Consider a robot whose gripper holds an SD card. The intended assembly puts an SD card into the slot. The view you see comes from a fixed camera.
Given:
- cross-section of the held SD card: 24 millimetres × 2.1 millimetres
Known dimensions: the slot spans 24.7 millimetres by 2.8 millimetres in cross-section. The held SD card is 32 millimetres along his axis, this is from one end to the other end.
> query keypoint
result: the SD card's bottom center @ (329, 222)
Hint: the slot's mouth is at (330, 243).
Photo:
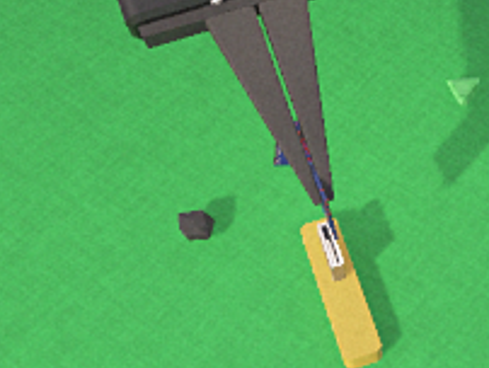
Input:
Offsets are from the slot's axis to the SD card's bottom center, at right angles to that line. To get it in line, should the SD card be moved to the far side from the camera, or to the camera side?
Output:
To the far side from the camera, 7 mm.
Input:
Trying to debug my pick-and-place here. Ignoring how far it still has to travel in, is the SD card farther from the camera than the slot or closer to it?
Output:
Closer
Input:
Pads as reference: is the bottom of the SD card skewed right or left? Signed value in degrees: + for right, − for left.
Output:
0
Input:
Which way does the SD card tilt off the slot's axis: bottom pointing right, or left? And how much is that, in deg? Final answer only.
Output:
right, 4°
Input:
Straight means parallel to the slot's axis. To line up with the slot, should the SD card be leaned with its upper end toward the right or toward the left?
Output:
Its upper end should be leaned toward the right.
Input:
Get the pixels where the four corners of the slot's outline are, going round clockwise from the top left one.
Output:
(321, 226), (326, 224), (339, 261), (334, 263)
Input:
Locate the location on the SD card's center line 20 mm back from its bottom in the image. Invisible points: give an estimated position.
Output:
(322, 197)
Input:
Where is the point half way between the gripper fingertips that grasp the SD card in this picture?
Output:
(324, 202)
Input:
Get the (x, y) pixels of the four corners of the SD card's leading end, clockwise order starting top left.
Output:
(320, 205), (324, 203), (338, 239), (334, 241)
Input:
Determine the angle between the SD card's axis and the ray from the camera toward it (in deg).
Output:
38°
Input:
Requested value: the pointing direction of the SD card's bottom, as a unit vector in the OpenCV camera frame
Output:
[0.04, 0.60, 0.80]
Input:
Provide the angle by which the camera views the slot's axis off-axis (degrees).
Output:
36°
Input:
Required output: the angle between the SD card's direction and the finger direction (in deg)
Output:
61°
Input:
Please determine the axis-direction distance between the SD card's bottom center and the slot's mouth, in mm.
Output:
28 mm
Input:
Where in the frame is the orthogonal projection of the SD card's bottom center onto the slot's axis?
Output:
(324, 211)
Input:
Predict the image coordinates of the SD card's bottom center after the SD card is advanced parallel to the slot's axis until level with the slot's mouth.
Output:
(335, 254)
